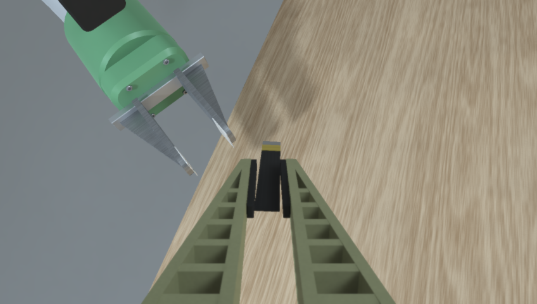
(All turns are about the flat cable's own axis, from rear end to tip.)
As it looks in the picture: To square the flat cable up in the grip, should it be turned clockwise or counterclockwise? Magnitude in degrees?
counterclockwise, 2 deg
